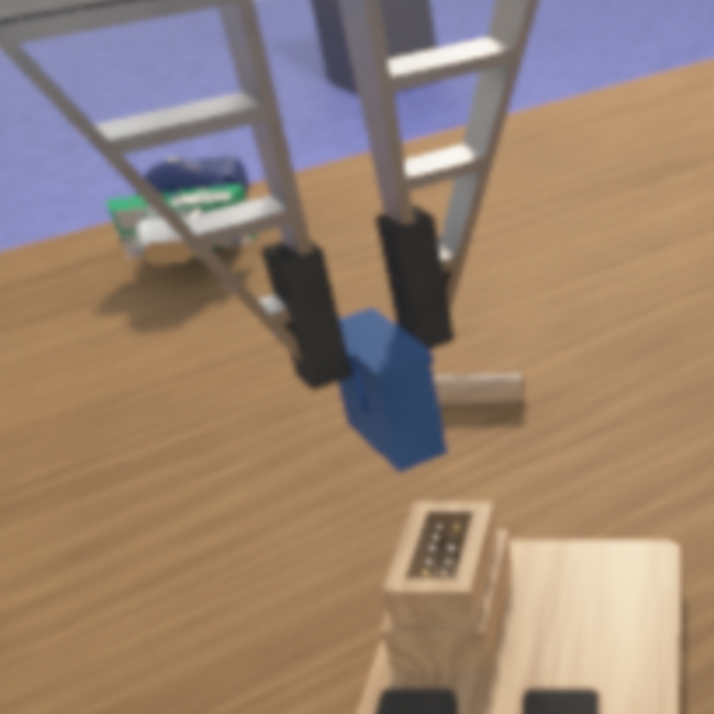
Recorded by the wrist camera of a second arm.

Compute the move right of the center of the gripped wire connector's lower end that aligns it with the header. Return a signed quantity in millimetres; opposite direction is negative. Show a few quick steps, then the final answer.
Leading end at [396, 439], header at [440, 543]
Gap along the axis ≈ 27.9 mm
Pushed straight in, it lands at [420, 546]
Its miss has a component of 20.5 px left
Scale that way ≈ 4.56 px/mm
Offset = 20.5 / 4.56 = 4.5 mm
=> 4.5
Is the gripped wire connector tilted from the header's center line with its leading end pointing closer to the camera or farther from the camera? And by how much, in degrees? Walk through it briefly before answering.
If it were straight, the gripped wire connector would be seen about 59° from end-on
It's seen about 59° from end-on
Its tail end leans 59 - 59 = 0°
=> 0 degrees
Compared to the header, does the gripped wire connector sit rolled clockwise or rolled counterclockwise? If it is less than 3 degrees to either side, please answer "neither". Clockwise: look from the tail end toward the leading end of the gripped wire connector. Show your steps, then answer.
Across its leading end, its midline runs from [372, 448] to [420, 429]
Matched to the header, that would run from [370, 439] to [422, 438]
So it's rolled about 39° counterclockwise
=> counterclockwise
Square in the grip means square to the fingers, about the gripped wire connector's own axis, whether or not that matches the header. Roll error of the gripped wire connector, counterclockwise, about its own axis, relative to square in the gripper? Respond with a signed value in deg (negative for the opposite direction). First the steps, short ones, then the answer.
Across its leading end, its midline runs from [372, 448] to [420, 429]
Square in the fingers, that would run from [372, 448] to [420, 430]
So it's rolled about 1° counterclockwise
=> 1
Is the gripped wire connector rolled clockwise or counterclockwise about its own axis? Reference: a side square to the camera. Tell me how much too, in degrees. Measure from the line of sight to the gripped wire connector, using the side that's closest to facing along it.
counterclockwise, 20 degrees
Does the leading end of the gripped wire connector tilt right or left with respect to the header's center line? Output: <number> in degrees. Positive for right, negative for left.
0
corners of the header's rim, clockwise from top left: [426, 511], [474, 510], [455, 579], [403, 579]
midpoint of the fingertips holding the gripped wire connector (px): [377, 357]
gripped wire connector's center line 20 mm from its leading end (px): [377, 349]
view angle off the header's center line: 53 degrees
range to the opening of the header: 22.7 cm
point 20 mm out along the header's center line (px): [425, 468]
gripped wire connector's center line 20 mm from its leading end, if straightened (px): [377, 349]
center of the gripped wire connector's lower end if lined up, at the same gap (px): [418, 436]
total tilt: 0 degrees
